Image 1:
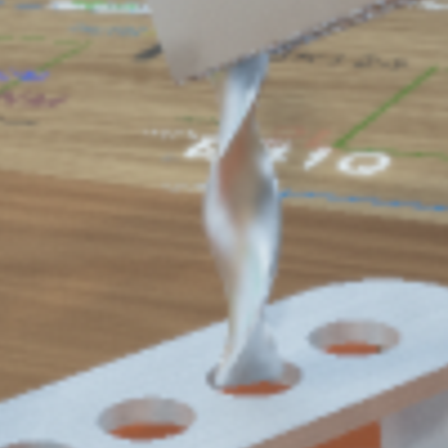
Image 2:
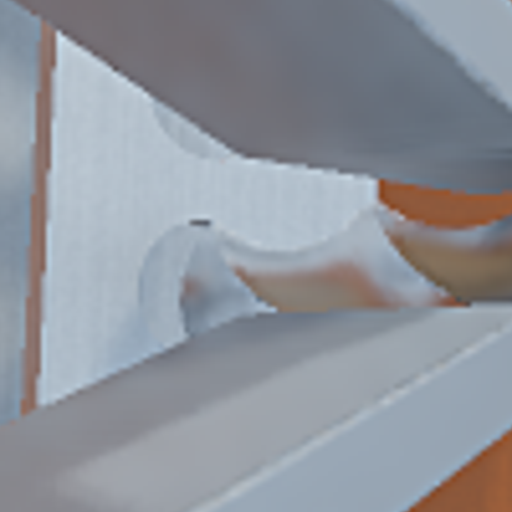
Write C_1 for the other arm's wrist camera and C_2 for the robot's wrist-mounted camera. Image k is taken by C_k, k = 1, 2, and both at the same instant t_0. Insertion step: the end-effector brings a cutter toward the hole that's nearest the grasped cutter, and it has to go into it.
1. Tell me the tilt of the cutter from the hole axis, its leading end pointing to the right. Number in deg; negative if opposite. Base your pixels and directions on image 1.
-0.5

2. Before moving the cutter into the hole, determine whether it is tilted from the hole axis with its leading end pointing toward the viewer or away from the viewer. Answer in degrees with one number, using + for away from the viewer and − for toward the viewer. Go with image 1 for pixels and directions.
-0.3
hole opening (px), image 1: [254, 376]
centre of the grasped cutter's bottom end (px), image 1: [249, 376]
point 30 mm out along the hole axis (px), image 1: [241, 149]
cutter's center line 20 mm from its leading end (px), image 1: [242, 225]
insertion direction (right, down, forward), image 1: [0.07, 0.98, 0.18]
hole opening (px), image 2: [203, 292]
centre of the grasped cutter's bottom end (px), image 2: [206, 283]
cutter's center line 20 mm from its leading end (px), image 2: [323, 272]
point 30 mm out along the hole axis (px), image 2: [386, 272]
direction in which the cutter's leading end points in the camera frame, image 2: [-0.59, -0.01, 0.81]
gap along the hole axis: 0.2 mm
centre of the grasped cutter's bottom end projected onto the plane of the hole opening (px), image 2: [205, 284]
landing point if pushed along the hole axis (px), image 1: [249, 377]

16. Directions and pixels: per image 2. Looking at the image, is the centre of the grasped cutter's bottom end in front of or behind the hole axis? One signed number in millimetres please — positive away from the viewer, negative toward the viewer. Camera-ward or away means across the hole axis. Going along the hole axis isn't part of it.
0.3

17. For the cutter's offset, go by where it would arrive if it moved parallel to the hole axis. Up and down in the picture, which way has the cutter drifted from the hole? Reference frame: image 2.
Up

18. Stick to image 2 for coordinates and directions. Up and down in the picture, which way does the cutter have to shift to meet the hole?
Down
